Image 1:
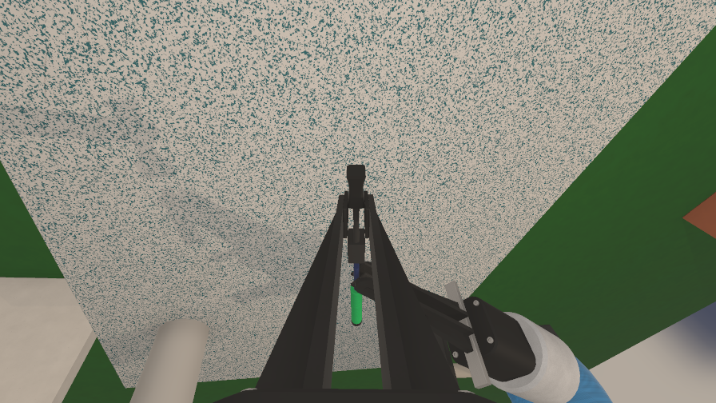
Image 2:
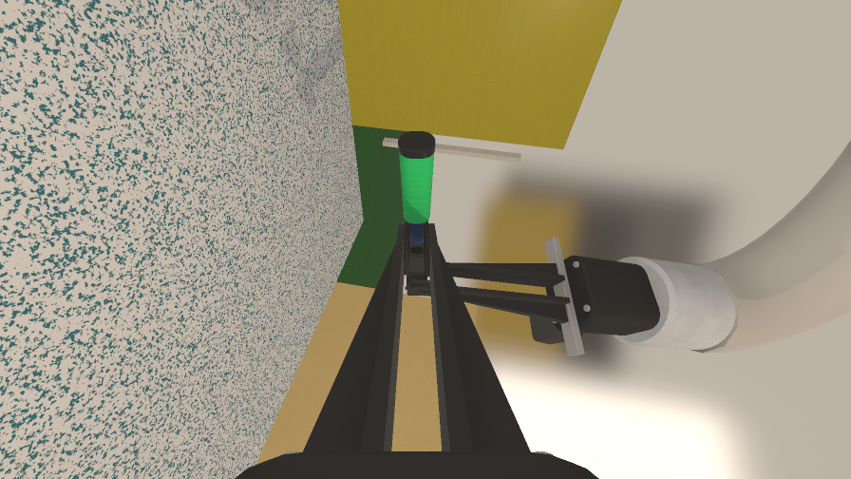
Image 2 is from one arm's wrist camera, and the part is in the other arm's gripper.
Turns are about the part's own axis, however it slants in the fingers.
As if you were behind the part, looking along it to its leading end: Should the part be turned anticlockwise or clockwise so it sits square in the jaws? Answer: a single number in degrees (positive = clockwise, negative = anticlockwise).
0
